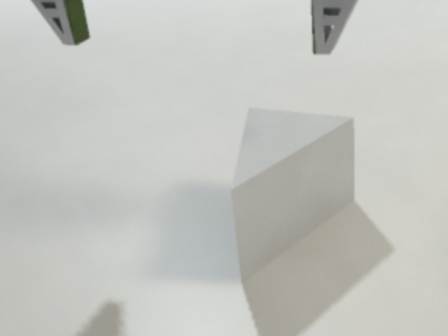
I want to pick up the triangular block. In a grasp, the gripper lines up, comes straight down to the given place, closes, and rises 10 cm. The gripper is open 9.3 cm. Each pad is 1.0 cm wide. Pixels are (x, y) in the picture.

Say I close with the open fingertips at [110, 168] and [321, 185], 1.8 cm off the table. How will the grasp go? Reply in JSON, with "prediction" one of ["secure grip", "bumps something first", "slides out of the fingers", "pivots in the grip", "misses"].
{"prediction": "bumps something first"}
